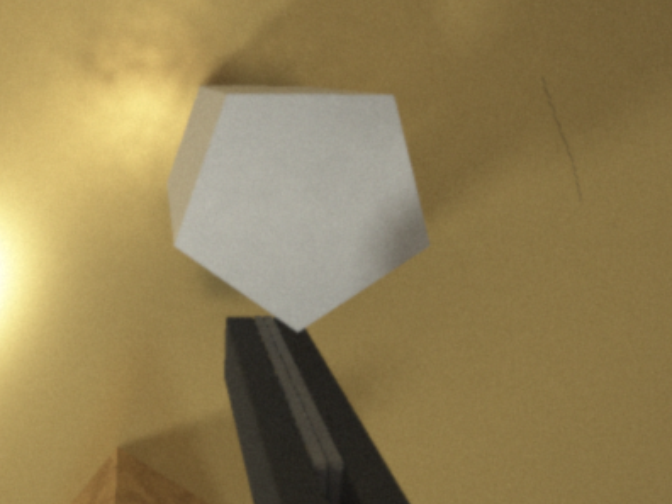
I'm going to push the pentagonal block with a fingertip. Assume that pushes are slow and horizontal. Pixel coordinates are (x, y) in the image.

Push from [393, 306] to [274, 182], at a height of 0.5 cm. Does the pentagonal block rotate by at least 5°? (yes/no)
no
